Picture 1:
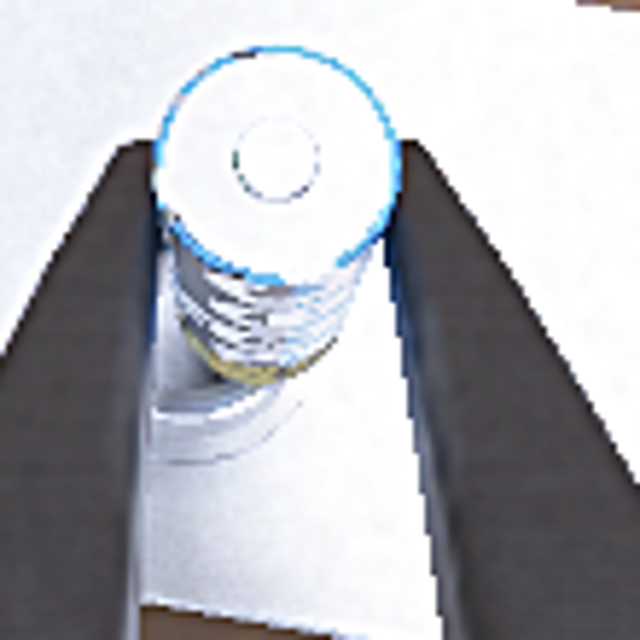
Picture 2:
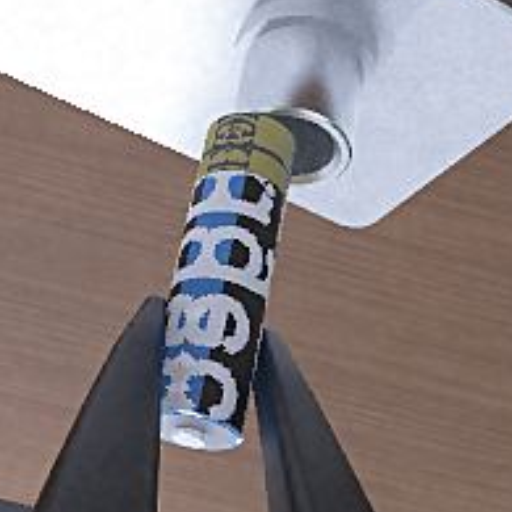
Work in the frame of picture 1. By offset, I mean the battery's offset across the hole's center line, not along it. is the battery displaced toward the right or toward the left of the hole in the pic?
toward the right
